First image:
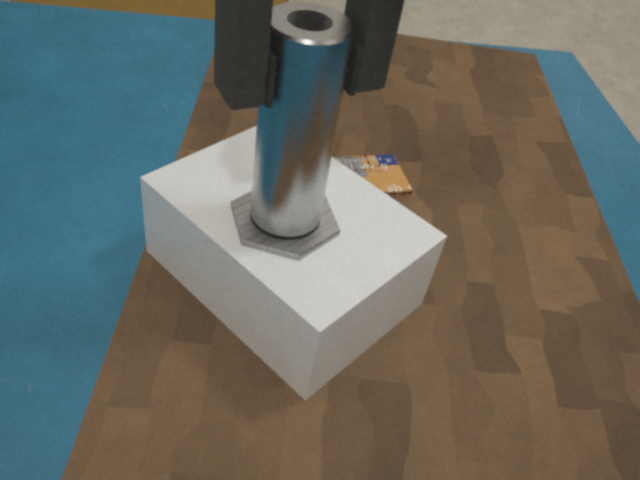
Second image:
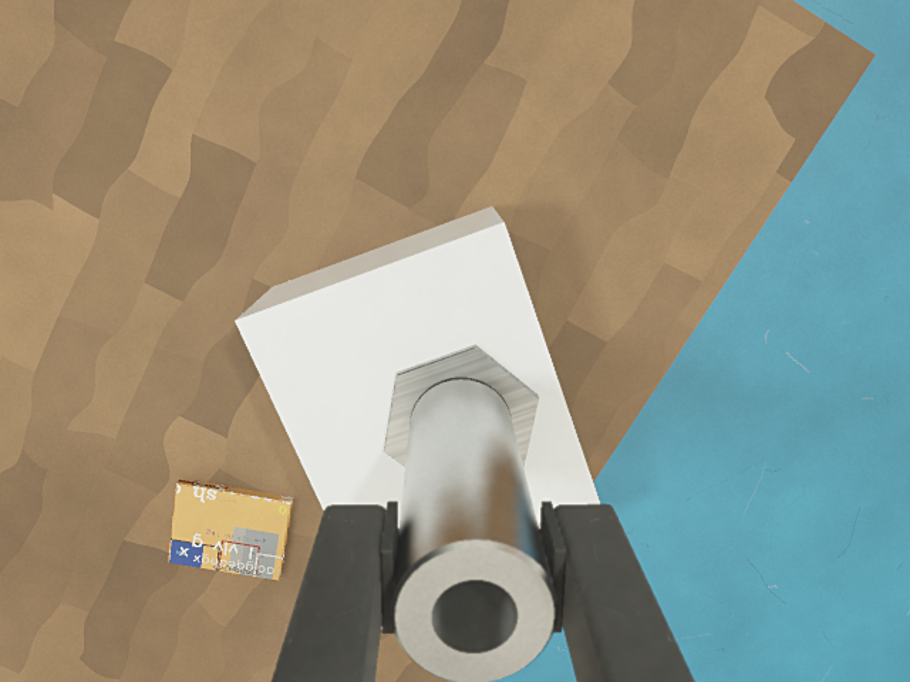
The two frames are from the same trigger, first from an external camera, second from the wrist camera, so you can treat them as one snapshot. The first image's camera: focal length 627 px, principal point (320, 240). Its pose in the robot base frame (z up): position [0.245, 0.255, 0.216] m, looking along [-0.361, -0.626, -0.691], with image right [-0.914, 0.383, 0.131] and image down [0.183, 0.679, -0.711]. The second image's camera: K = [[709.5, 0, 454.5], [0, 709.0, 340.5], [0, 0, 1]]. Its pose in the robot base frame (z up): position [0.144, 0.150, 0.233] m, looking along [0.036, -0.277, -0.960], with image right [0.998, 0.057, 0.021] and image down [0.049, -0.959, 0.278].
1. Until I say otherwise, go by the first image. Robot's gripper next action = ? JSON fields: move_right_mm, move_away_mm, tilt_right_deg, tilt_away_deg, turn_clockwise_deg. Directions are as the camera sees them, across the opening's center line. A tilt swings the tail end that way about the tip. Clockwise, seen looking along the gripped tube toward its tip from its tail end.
{"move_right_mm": -0.1, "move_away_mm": 0.0, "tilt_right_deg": 0, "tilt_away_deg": 0, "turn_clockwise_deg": 0}
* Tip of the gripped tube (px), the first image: (285, 211)
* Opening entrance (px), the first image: (285, 215)
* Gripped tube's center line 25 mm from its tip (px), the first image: (291, 167)
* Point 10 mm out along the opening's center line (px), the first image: (287, 198)
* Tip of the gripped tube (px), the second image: (460, 427)
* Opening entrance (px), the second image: (460, 425)
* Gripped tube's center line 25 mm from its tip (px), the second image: (463, 463)
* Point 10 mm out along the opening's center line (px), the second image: (461, 438)
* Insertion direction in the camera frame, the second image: [-0.02, -0.28, 0.96]
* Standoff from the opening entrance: 0.0021 m
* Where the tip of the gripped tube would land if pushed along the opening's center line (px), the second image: (460, 425)
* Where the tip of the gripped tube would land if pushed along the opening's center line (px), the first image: (285, 215)
